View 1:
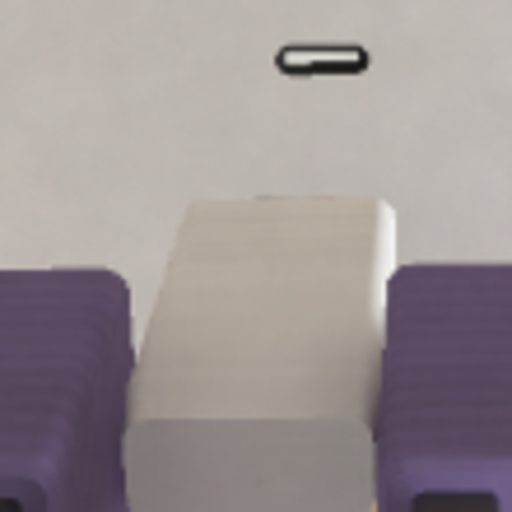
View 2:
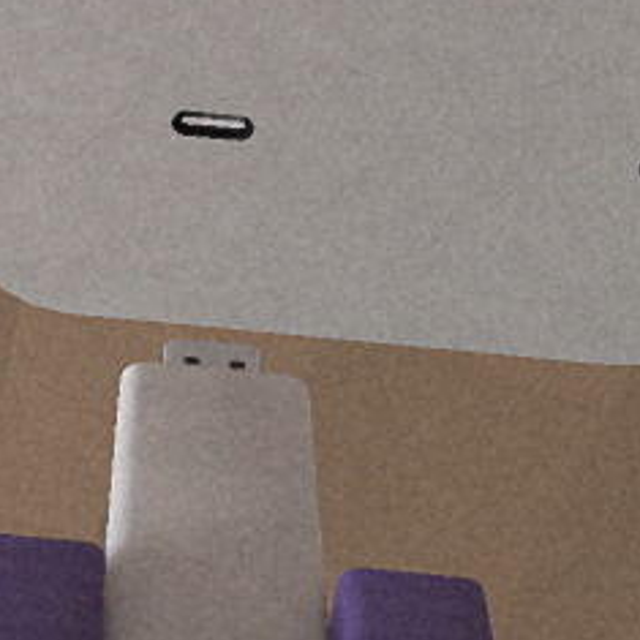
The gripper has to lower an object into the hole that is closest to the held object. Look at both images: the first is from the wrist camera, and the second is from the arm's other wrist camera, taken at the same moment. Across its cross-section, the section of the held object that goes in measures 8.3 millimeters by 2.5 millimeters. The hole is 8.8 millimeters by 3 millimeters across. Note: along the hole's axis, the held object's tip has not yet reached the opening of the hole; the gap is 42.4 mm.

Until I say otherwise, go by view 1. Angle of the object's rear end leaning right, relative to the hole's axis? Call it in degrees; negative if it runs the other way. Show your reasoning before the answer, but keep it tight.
Tip at (295, 210)
30 mm back along its center line: (267, 370)
If it were straight, that would be at (267, 370)
The difference has a component of 0.0 px left
At about 16.29 px/mm, that's 0.0 / 16.29 = 0.0 mm
Its rear end leans asin(0.0 / 30) = 0° that way
Answer: 0

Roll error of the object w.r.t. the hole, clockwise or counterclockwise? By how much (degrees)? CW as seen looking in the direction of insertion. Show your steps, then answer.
Across its tip, its midline runs from (240, 211) to (350, 209)
Matched to the hole, that would run from (240, 211) to (350, 209)
So it's rolled about 0°
Answer: 0 degrees
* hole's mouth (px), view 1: (322, 59)
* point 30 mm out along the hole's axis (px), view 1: (304, 159)
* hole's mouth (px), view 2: (213, 125)
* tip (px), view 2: (212, 352)
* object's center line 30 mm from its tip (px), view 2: (212, 600)
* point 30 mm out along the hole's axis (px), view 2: (212, 274)
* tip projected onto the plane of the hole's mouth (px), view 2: (213, 125)
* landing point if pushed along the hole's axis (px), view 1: (322, 59)

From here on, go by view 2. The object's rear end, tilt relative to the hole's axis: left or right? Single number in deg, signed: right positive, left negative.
0
